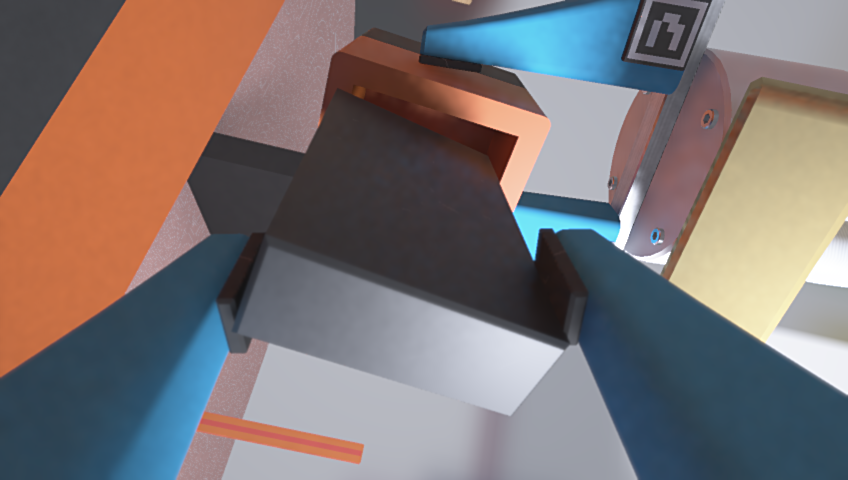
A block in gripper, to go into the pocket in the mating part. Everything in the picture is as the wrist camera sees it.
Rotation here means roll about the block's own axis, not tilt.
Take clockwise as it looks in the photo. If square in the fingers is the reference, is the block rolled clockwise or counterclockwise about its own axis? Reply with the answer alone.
clockwise
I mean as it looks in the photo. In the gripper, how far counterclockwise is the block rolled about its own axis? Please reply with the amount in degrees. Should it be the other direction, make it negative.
-25
